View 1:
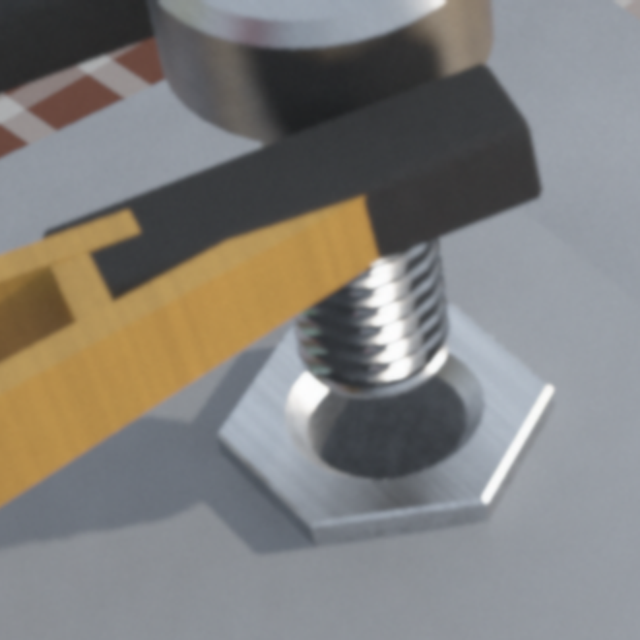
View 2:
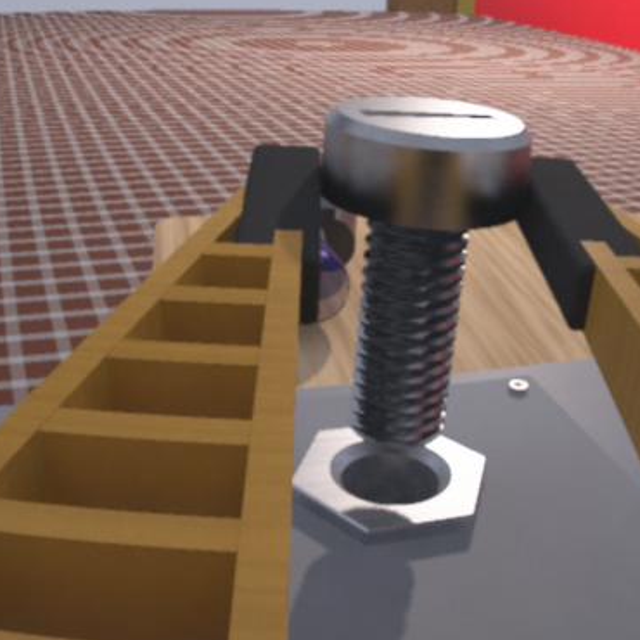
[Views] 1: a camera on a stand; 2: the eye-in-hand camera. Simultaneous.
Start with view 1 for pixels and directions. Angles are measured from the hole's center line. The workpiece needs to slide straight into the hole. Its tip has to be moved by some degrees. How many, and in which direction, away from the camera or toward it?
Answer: 1.7 degrees, toward the camera.
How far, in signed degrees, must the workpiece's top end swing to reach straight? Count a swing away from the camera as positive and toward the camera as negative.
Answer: +1.7°
